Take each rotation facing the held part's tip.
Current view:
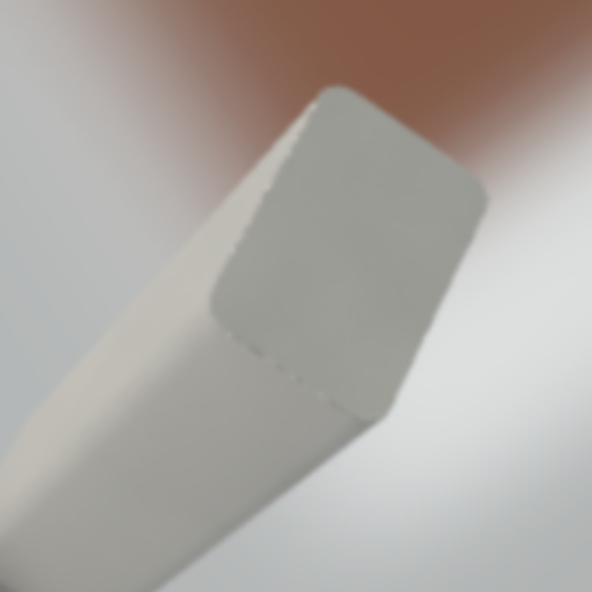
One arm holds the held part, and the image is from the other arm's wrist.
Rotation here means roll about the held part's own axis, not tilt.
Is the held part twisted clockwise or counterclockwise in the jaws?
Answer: Counterclockwise
